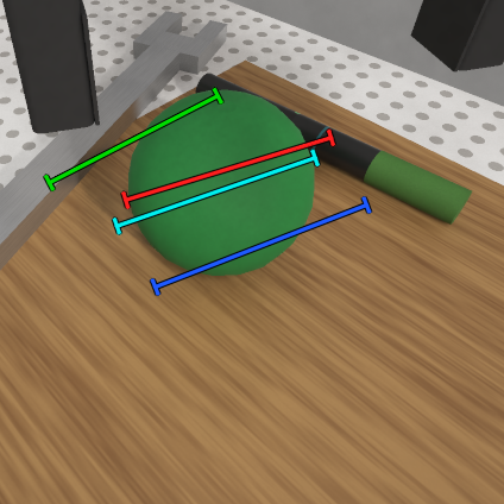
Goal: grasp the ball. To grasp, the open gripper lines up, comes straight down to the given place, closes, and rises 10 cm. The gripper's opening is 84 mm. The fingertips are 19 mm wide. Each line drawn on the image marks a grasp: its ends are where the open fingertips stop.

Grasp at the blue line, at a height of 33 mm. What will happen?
It slips out as the fingers close.
